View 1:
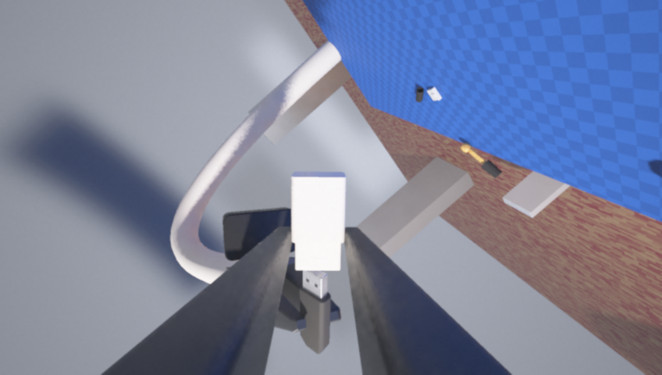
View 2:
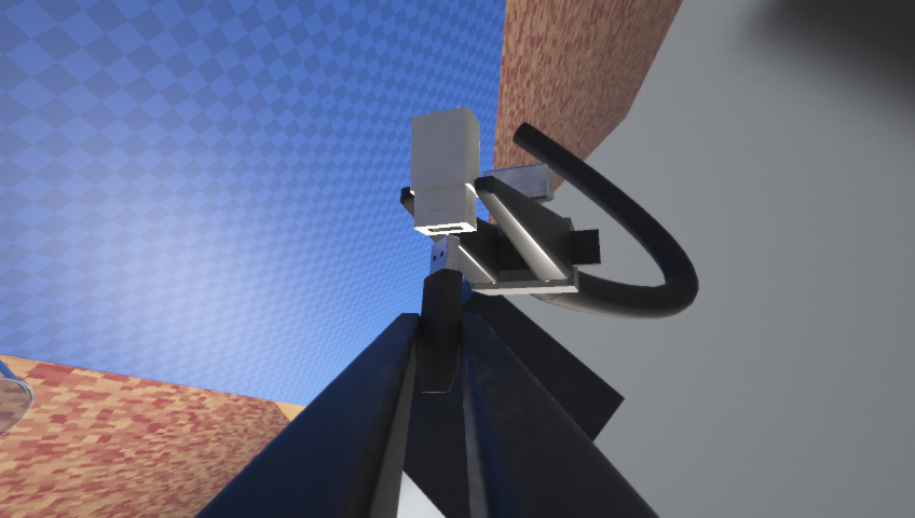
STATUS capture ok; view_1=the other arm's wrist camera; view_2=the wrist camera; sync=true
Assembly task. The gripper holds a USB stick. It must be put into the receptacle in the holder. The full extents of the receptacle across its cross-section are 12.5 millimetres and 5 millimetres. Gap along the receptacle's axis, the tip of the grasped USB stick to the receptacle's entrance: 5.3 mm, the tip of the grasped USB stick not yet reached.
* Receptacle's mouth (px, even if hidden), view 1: (318,263)
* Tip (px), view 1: (315,270)
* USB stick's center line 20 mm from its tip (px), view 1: (314,304)
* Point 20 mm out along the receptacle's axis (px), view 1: (317,303)
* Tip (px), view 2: (445,241)
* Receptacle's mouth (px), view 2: (445,229)
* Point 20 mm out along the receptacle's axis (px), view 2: (445,286)
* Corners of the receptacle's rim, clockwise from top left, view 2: (426,229), (460,225), (464,229), (432,232)
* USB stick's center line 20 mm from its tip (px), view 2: (441,299)
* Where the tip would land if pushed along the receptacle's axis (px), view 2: (445,226)
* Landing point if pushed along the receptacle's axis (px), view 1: (315,259)
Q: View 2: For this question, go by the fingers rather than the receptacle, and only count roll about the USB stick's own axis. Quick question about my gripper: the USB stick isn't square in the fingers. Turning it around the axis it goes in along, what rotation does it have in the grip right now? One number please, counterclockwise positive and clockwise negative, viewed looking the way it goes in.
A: -28°
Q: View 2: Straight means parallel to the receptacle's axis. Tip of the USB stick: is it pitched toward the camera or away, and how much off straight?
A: Away, 10°
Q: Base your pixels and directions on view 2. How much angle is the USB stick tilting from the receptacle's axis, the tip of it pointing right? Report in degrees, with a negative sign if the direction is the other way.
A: 3
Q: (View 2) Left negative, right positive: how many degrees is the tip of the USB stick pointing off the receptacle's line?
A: 3°
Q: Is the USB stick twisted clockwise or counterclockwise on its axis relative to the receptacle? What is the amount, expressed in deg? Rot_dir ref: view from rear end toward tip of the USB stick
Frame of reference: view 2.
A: 40° counterclockwise
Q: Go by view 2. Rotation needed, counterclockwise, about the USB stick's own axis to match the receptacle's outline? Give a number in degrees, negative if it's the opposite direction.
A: -40
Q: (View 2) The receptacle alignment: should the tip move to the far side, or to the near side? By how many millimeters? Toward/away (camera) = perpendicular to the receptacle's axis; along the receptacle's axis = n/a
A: 4 mm to the far side
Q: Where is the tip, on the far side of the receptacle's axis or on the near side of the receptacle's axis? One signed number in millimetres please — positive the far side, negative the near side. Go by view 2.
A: -4
